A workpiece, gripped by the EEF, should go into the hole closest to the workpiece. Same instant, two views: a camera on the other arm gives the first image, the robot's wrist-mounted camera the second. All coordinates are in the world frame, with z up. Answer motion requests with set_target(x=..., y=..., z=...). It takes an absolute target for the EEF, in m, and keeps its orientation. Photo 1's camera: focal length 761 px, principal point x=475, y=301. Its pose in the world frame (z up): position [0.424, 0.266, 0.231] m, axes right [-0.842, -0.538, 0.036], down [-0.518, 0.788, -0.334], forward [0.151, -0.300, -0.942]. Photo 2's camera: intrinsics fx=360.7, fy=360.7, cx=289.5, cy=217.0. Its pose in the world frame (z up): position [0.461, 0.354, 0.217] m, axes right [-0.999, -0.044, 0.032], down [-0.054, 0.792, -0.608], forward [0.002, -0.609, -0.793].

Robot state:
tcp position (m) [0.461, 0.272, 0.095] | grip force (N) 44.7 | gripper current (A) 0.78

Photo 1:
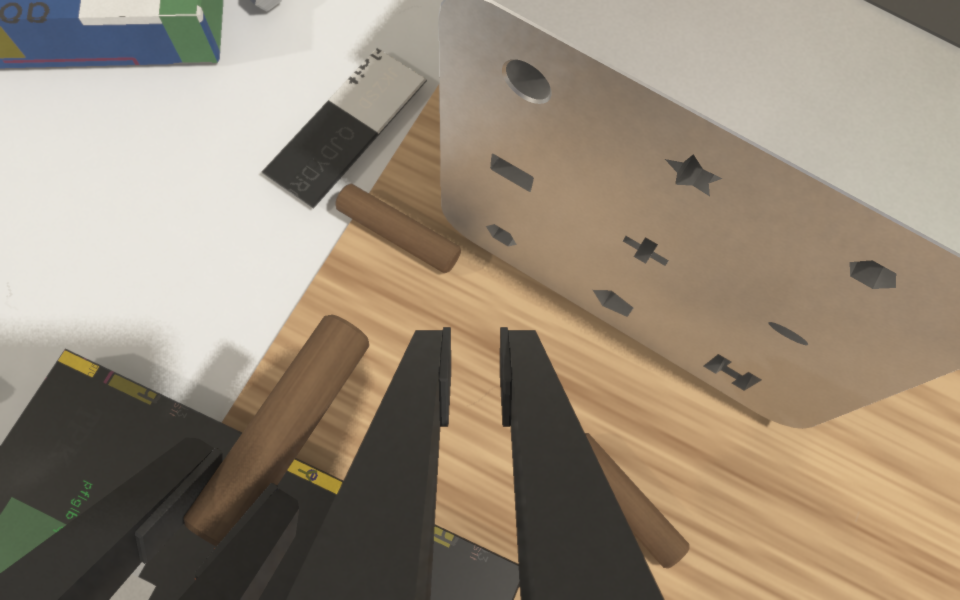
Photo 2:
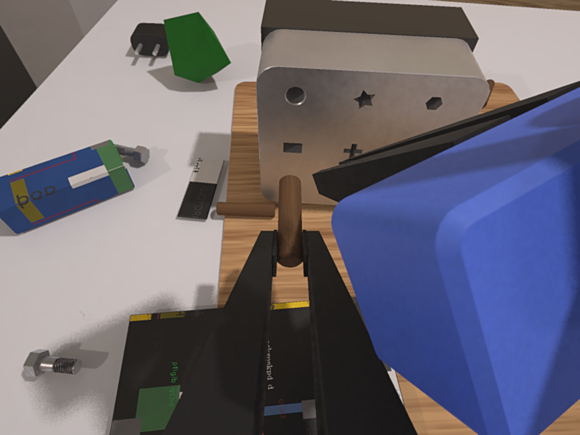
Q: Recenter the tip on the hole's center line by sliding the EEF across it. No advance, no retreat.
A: set_target(x=0.461, y=0.272, z=0.098)
